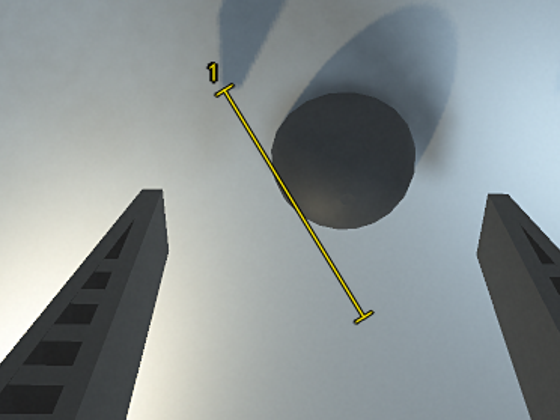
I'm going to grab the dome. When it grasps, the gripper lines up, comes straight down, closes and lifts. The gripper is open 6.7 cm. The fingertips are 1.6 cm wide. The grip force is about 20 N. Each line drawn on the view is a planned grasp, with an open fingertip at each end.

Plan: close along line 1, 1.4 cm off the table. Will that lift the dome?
No.
